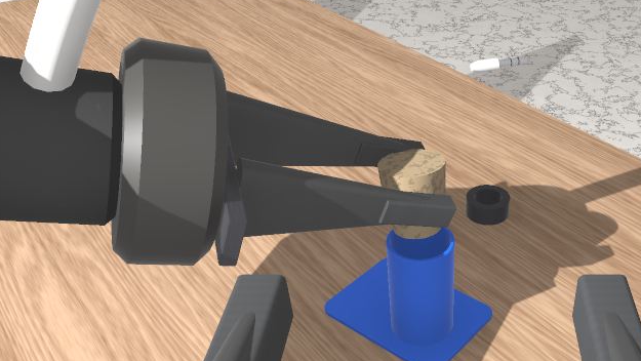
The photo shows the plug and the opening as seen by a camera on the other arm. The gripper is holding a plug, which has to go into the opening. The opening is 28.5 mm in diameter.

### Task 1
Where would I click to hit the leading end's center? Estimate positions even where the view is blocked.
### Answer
(417, 226)

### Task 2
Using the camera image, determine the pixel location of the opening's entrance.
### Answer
(420, 239)

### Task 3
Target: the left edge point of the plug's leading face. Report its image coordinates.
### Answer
(393, 228)

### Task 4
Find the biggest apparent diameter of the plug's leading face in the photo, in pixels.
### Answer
48 px

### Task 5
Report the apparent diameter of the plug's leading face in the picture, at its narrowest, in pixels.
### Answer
24 px

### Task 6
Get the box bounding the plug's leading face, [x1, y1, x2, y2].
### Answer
[393, 215, 441, 239]

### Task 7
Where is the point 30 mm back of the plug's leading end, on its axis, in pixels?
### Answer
(411, 166)

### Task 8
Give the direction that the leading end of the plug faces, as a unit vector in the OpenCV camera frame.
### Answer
[0.05, 0.85, 0.52]

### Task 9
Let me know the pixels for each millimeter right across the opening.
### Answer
2.2

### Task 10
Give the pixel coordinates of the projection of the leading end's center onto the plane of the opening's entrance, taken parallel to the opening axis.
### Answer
(417, 240)

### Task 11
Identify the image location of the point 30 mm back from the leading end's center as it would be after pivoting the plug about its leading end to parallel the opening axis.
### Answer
(416, 170)

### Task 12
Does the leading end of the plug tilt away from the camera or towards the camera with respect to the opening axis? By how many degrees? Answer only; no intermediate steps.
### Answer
towards, 7 deg

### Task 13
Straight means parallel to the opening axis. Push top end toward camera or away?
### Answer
toward
